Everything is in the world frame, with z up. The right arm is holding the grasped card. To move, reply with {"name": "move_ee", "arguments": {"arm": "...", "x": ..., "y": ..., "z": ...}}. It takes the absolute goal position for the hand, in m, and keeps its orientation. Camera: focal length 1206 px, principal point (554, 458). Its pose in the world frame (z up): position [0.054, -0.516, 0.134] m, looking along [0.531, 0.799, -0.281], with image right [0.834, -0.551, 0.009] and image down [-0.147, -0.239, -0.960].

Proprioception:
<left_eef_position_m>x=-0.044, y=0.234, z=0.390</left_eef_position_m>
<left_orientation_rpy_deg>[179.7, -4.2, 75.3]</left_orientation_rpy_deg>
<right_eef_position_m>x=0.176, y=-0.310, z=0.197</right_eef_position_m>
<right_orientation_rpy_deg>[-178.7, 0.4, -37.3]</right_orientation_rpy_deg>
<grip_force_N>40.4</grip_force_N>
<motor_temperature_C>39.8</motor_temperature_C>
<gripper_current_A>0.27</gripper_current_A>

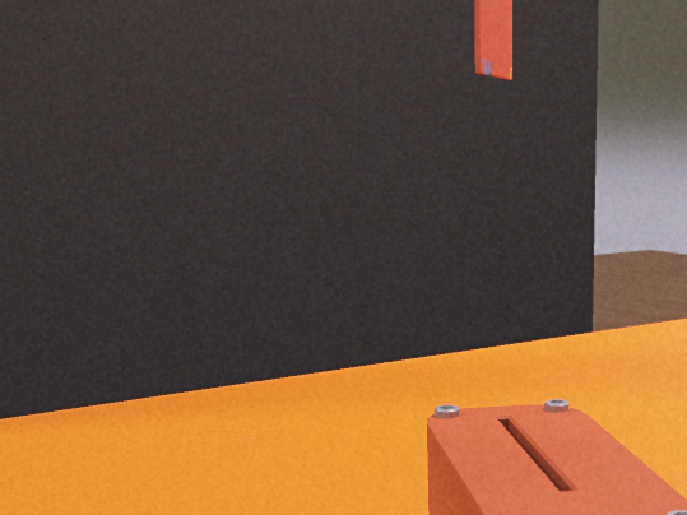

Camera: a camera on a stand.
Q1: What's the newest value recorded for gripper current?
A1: 0.27 A
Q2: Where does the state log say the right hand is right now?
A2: x=0.176, y=-0.310, z=0.197
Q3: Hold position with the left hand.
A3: {"name": "move_ee", "arguments": {"arm": "left", "x": -0.044, "y": 0.234, "z": 0.390}}
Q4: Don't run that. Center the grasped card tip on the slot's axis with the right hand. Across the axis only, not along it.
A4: {"name": "move_ee", "arguments": {"arm": "right", "x": 0.180, "y": -0.318, "z": 0.197}}
